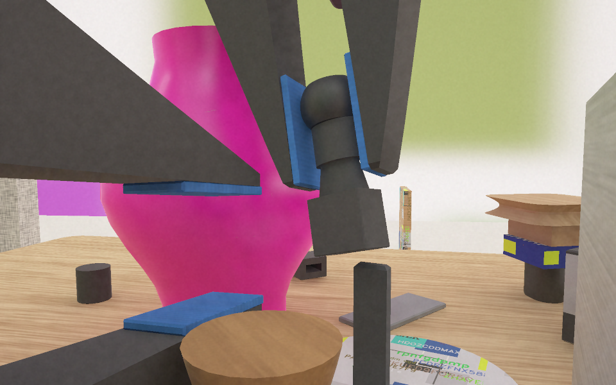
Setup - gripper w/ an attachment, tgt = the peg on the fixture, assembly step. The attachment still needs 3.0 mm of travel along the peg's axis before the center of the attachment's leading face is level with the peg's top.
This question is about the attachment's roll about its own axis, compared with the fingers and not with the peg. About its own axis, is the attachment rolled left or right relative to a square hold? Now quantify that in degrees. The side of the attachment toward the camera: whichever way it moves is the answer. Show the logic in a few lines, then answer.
Across its leading end, its midline runs from x=326, y=255 to x=379, y=248
Square in the fingers, that would run from x=322, y=256 to x=382, y=247
So it's rolled about 13° left
Answer: Left, 13°
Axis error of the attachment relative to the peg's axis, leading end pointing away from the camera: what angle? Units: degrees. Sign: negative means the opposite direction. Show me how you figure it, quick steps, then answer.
If it were straight, the attachment would be seen about 77° from end-on
It's seen about 91° from end-on
Its back end leans 91 - 77 = 14° away from the camera, so its leading end points towards the camera
Answer: -14
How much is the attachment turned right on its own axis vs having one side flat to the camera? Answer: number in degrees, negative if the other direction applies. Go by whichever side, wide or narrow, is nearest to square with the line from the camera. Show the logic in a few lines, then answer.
Across its leading end, its midline runs from x=326, y=255 to x=379, y=248
Square to the camera, that would run from x=319, y=256 to x=384, y=247
So it's rolled about 35° left
Answer: -35
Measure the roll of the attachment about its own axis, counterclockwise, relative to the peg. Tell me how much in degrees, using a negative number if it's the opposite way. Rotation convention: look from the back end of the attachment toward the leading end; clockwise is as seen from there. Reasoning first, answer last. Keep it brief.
Across its leading end, its midline runs from x=326, y=255 to x=379, y=248
Matched to the peg, that would run from x=322, y=256 to x=382, y=247
So it's rolled about 13° clockwise
Answer: -13
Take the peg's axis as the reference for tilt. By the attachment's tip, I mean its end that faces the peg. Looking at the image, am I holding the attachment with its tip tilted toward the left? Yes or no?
No
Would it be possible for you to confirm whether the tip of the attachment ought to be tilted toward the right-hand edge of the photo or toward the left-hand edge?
It ought to be tilted toward the left-hand edge.
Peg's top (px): x=372, y=263
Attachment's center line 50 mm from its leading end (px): x=327, y=85
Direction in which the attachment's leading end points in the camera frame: [0.13, 0.98, -0.16]
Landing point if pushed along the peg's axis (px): x=351, y=262
